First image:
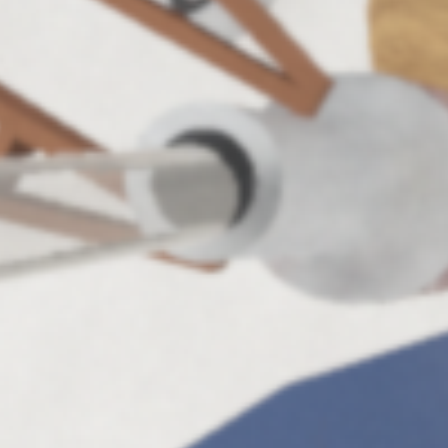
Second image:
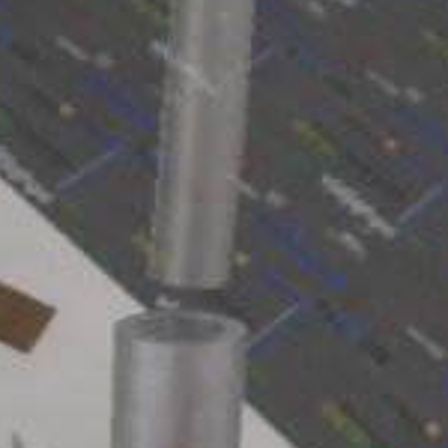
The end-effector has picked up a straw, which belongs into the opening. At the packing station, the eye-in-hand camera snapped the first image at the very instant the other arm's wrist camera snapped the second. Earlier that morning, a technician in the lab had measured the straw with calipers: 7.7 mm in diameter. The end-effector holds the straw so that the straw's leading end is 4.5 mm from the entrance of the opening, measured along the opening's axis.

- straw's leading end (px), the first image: (189, 195)
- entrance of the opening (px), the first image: (203, 181)
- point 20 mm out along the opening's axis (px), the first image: (120, 177)
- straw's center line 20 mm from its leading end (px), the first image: (85, 209)
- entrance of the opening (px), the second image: (180, 326)
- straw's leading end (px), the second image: (187, 278)
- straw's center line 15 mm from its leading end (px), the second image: (203, 122)
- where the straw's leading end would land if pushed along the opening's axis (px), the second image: (186, 324)
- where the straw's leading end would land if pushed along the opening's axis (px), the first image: (206, 195)
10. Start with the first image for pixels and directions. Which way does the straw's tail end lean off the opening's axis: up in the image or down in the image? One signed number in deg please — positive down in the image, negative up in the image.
3
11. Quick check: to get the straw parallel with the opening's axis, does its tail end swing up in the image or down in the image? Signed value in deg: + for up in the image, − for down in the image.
3
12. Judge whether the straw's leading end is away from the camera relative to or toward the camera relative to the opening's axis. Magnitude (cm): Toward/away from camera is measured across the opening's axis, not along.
0.0 cm
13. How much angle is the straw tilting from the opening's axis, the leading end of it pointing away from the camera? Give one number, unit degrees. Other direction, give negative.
-3
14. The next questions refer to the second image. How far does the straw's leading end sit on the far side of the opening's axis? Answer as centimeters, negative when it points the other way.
0.1
